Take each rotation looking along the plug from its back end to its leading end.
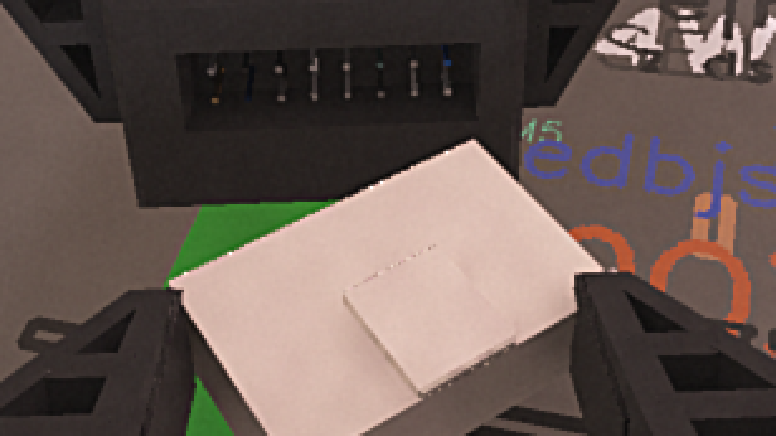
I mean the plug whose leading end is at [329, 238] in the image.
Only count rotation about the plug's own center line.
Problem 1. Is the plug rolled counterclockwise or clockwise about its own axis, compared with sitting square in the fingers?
clockwise
